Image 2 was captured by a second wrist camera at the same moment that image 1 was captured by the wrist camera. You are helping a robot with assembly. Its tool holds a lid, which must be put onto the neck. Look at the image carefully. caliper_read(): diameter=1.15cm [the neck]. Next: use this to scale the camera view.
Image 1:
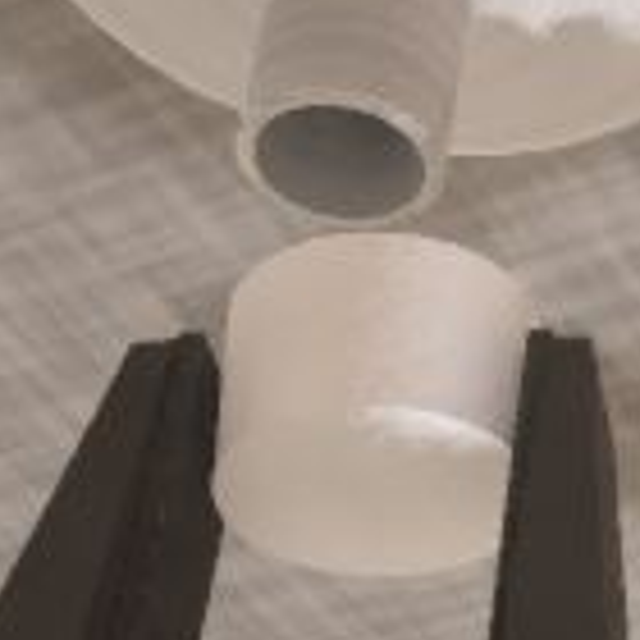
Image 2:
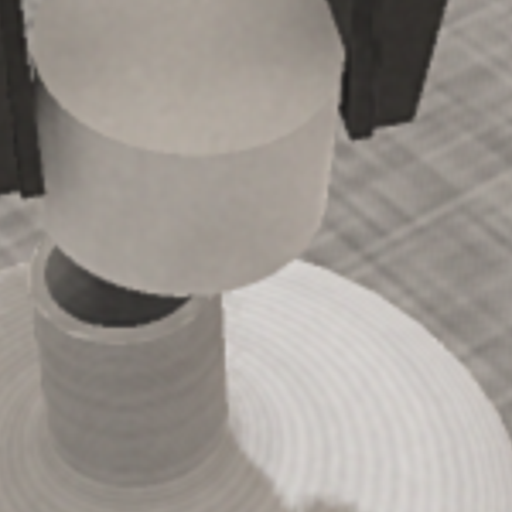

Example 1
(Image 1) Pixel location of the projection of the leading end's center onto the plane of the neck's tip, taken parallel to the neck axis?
(407, 199)

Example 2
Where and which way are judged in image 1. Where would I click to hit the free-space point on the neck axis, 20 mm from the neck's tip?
(283, 451)

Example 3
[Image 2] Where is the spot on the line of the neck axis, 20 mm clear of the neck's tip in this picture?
(100, 16)

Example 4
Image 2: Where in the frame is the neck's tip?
(123, 269)

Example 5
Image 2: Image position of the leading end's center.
(179, 187)

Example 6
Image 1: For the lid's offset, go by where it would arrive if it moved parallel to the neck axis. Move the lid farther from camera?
No

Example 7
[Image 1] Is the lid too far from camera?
Yes

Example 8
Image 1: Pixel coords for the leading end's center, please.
(386, 322)

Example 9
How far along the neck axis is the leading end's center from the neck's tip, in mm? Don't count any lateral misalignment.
9.1 mm

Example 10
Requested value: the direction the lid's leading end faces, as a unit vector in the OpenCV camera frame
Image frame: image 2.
[-0.09, 0.69, 0.72]

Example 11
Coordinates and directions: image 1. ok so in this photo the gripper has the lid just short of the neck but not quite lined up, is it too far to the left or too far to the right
too far to the right

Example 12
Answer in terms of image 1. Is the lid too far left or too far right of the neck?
right

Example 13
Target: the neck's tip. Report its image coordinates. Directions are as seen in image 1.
(339, 163)

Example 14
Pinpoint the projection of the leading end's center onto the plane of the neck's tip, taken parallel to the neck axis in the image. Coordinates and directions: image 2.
(187, 295)

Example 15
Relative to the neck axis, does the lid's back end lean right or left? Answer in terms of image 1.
Right

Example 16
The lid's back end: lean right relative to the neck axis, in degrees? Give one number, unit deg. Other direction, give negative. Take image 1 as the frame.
5

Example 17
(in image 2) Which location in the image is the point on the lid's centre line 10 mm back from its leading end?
(188, 60)

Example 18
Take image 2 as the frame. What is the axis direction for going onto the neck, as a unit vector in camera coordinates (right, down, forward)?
[0.00, 0.71, 0.71]

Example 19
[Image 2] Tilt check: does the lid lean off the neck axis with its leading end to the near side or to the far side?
Far side

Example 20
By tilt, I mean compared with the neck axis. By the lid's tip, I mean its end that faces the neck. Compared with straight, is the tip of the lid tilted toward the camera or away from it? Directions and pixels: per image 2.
The tip is tilted 2° away from the camera.

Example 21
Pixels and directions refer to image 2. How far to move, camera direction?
2.6 mm away from the camera.
